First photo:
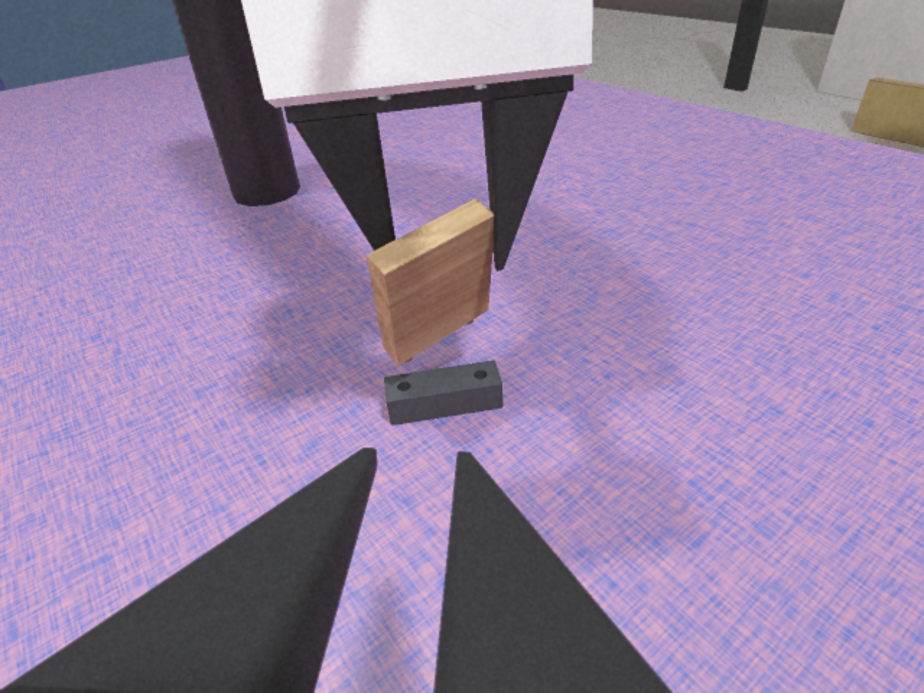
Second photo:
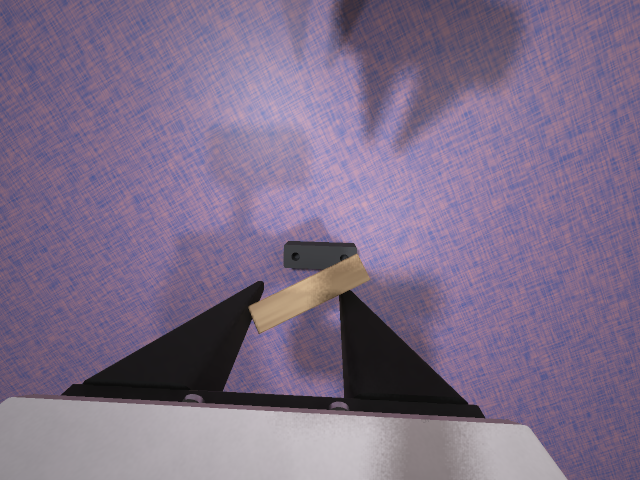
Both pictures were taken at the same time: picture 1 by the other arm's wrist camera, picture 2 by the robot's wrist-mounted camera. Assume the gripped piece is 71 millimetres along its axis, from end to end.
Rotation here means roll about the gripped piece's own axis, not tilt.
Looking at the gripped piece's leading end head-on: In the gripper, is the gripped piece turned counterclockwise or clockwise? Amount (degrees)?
clockwise, 28°
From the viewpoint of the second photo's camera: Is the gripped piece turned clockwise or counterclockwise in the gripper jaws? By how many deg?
counterclockwise, 28°
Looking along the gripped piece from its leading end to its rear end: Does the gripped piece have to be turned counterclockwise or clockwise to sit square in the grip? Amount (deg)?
counterclockwise, 28°
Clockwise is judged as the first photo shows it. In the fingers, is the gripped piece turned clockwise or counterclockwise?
counterclockwise
